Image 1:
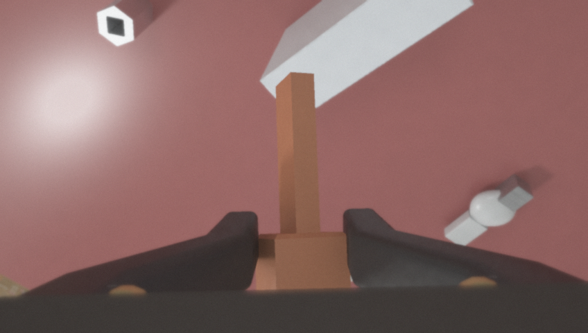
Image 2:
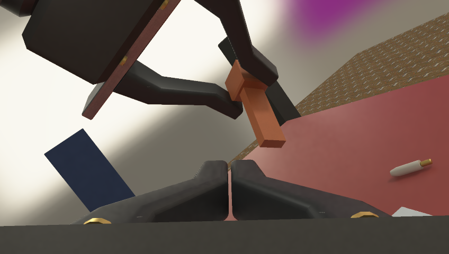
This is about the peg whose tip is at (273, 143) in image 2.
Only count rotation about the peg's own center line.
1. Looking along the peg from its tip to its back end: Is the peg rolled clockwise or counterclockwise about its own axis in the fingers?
counterclockwise

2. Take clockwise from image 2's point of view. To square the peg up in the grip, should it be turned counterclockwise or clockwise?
clockwise
